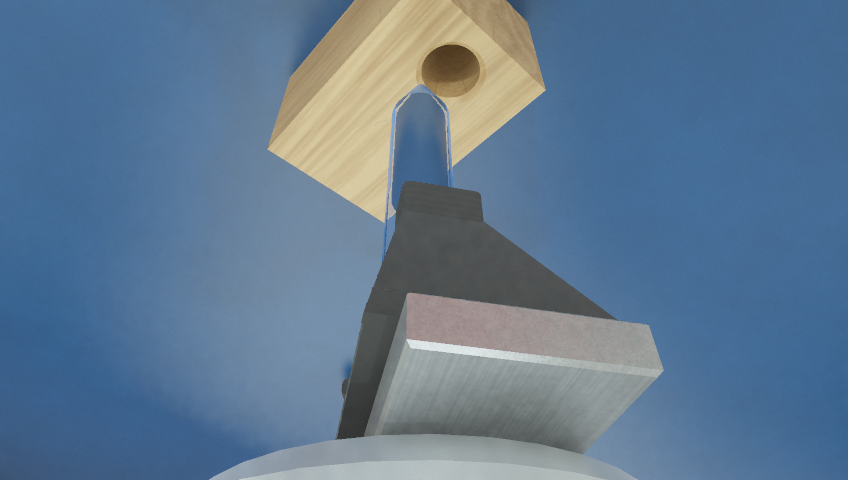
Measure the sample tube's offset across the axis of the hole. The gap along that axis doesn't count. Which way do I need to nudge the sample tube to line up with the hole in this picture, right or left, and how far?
Right, 9.3 mm

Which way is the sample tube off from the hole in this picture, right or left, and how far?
Left, 9.3 mm

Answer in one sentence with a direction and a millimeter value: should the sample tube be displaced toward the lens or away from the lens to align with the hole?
It should be displaced 2.1 mm away from the lens.
